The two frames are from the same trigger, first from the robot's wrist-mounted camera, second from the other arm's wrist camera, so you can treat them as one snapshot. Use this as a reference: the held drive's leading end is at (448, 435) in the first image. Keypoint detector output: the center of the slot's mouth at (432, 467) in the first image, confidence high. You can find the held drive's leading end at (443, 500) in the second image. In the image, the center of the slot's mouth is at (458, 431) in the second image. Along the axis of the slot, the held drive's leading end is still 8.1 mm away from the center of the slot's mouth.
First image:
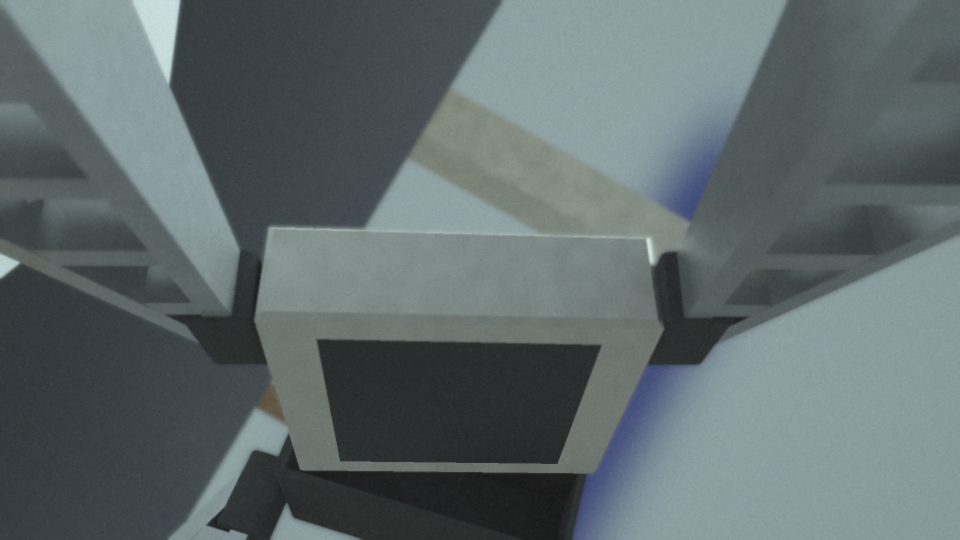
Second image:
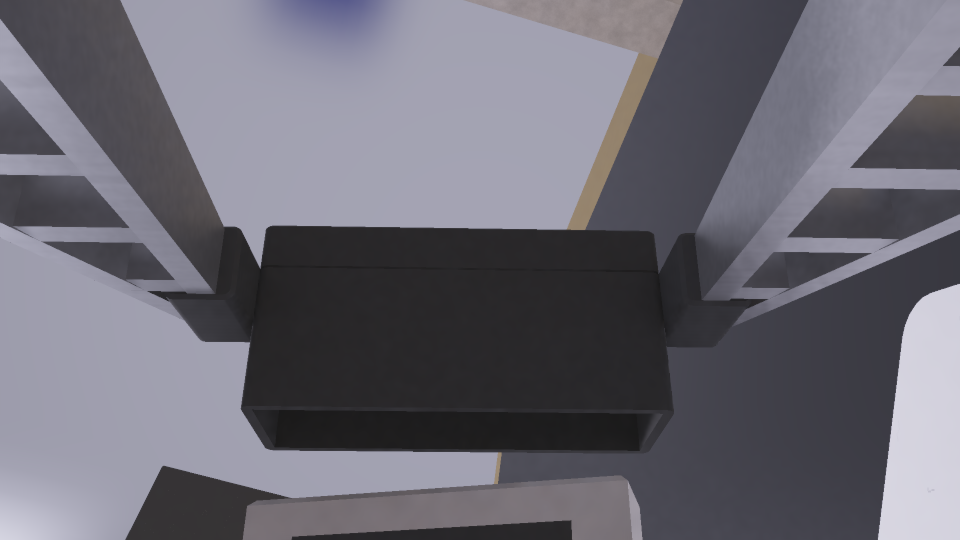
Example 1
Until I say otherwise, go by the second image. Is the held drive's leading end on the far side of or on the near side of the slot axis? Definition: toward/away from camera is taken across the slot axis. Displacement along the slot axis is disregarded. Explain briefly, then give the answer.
The second image: leading end at (443, 500), slot at (458, 431)
The first image: leading end at (448, 435), slot at (432, 467)
Let g be the gap along the axis, d the offset away from the second image's camera, and s the offset to the right in the second image
s ≈ -1.7 mm
In the second image it looks 8.7 mm out along the axis: 0.95 g + 0.31 d = 8.7
In the first image it looks 5.3 mm out along the axis: 0.35 g + 0.9 d + 0.25 s = 5.3
Solving: g = 8.1 mm, d = 3.2 mm
=> Far side
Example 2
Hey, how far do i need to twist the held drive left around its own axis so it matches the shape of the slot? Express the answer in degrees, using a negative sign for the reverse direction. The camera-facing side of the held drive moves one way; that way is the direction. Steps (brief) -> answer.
Across its leading end, its midline runs from (277, 511) to (626, 488)
Matched to the slot, that would run from (260, 498) to (625, 501)
So it's rolled about 17° left
=> -17
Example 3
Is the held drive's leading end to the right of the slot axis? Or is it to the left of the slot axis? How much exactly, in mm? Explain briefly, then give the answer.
Leading end at (443, 500), slot at (458, 431)
Gap along the axis ≈ 8.1 mm
Pushed straight in, it lands at (445, 439)
Its miss has a component of 13.1 px left
Scale that way ≈ 7.62 px/mm
Offset = 13.1 / 7.62 = 1.7 mm
=> Left, 1.7 mm
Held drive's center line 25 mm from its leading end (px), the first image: (454, 367)
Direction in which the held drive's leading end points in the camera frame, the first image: [-0.06, 0.55, 0.83]
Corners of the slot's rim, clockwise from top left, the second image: (251, 409), (663, 413), (639, 450), (274, 447)
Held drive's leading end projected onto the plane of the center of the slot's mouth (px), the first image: (447, 453)
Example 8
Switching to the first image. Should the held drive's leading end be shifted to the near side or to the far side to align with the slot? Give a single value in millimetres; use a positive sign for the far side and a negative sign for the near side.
-2.7
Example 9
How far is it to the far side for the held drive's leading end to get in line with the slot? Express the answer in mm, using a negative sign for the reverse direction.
-2.7
